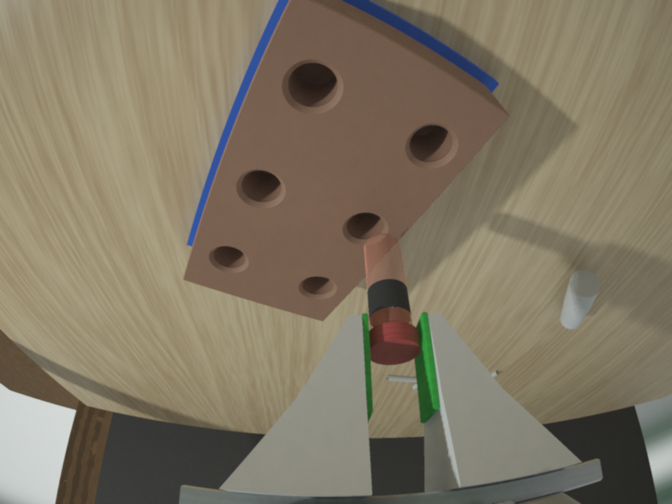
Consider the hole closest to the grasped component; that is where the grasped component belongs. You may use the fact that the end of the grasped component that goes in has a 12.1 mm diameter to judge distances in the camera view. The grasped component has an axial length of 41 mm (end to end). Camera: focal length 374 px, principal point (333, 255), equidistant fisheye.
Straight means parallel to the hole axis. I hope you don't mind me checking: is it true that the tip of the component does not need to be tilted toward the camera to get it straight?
No
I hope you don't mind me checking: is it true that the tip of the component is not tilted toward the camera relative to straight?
Yes
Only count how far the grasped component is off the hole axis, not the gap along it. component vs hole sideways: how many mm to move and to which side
5 mm, left
